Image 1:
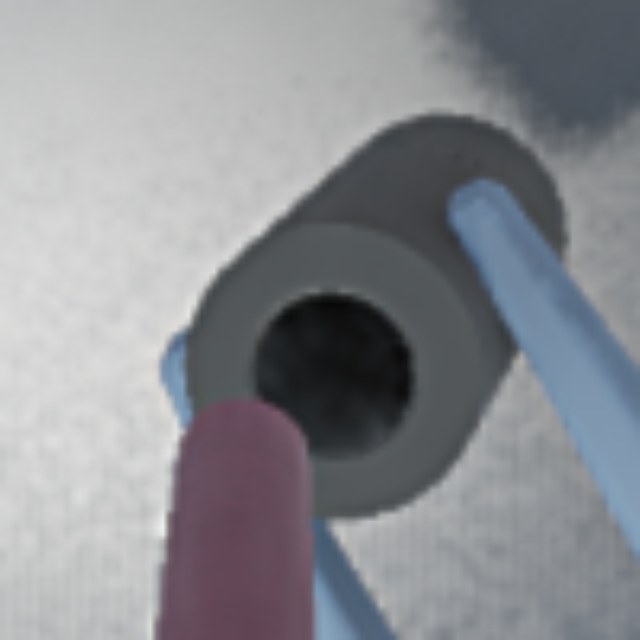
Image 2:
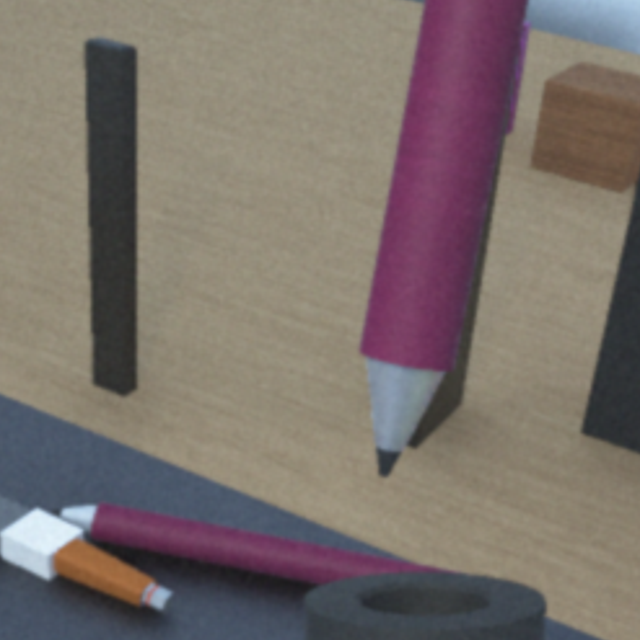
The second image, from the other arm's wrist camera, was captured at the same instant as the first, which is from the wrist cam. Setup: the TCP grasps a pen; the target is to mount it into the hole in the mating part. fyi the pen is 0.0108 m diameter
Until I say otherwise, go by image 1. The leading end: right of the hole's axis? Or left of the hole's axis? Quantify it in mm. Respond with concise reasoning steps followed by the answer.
Leading end at (242, 419), hole at (332, 374)
Gap along the axis ≈ 13.7 mm
Pushed straight in, it lands at (277, 381)
Its miss has a component of 55.0 px left
Scale that way ≈ 10.99 px/mm
Offset = 55.0 / 10.99 = 5.0 mm
=> Left, 5.0 mm
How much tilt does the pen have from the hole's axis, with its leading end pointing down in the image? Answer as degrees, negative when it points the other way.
0
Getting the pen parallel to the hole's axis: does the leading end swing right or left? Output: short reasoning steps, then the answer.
Leading end at (242, 419)
50 mm back along its center line: (236, 609)
If it were straight, that would be at (80, 603)
The difference has a component of 151.7 px right
At about 14.22 px/mm, that's 151.7 / 14.22 = 10.7 mm
Its tail end leans asin(10.7 / 50) = 12° that way, so its leading end points left
=> Right
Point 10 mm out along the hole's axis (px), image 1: (309, 401)
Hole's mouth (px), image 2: (425, 597)
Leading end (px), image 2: (383, 476)
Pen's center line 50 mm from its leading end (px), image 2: (471, 28)
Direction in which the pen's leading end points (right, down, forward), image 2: [-0.19, 0.97, 0.18]
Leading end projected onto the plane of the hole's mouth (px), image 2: (383, 594)
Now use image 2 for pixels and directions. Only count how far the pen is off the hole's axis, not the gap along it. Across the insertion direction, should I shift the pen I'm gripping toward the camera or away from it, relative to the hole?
I should shift it toward the camera.
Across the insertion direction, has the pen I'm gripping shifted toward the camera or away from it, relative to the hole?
It has shifted away from the camera.
